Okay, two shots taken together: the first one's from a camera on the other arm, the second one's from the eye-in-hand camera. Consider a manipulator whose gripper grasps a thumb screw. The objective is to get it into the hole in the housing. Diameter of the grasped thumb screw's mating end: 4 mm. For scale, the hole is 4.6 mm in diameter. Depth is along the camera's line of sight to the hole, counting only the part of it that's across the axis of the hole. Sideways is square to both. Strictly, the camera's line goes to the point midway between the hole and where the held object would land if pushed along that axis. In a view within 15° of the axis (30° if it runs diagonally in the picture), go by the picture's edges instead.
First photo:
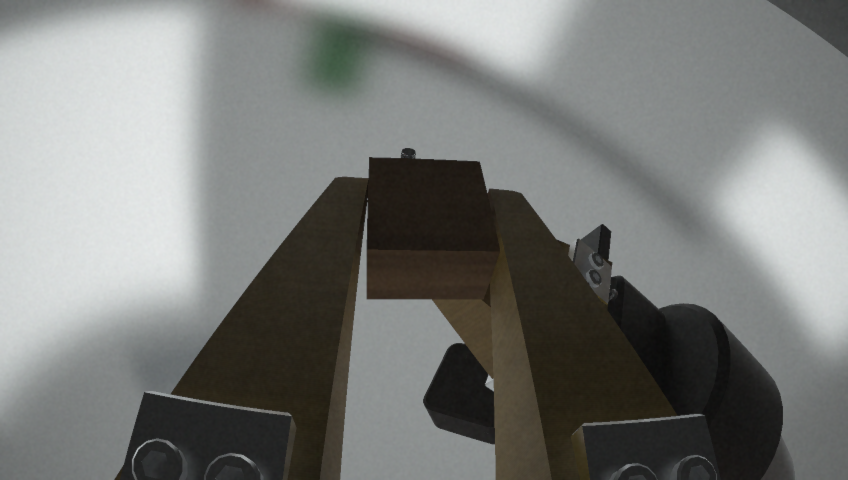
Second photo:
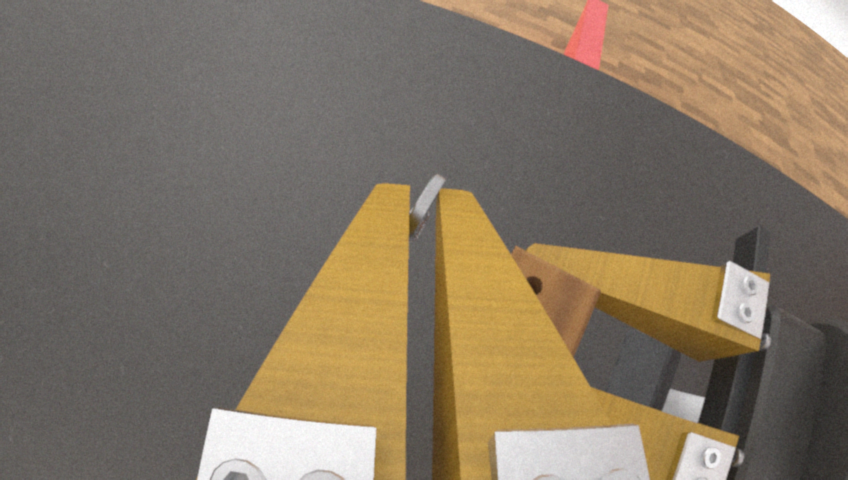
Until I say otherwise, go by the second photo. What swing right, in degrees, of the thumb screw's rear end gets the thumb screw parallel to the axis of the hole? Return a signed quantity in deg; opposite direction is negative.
-8

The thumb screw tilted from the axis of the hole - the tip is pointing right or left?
left
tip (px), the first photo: (408, 151)
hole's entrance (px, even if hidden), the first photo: (402, 240)
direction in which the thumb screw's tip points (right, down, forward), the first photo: [0.12, -0.76, -0.64]
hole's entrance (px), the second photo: (533, 285)
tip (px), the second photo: (410, 233)
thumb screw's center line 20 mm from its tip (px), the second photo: (424, 202)
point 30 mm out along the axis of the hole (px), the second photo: (576, 242)
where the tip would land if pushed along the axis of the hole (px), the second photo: (410, 234)
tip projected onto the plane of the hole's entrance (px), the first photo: (408, 150)
